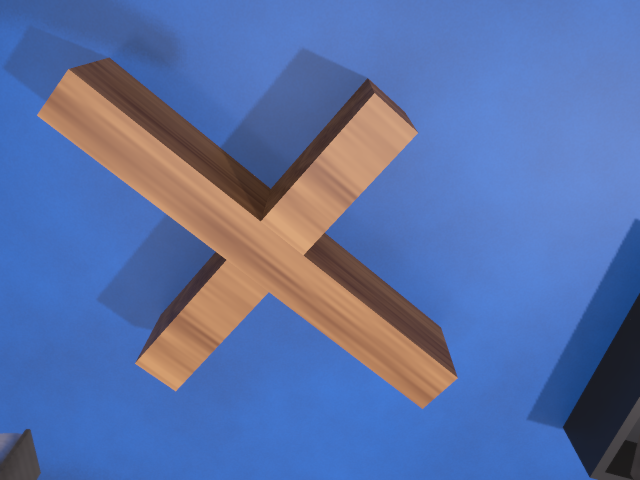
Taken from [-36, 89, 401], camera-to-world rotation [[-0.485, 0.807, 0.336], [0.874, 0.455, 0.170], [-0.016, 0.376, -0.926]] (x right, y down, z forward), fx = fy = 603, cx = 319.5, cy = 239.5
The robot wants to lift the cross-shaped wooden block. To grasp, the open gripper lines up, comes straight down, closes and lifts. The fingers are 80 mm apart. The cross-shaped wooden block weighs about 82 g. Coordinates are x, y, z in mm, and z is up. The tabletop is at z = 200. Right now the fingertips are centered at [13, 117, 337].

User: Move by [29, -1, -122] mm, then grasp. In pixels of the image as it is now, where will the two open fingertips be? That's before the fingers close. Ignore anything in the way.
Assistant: [167, 256] and [405, 255]

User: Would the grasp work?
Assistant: Yes

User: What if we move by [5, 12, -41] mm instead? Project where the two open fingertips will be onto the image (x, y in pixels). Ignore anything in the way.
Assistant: [173, 348] and [568, 347]

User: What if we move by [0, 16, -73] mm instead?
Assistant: [226, 272] and [547, 271]

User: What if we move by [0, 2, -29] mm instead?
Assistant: [120, 341] and [566, 340]

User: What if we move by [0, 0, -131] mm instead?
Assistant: [212, 177] and [450, 175]

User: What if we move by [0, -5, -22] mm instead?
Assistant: [65, 344] and [545, 343]
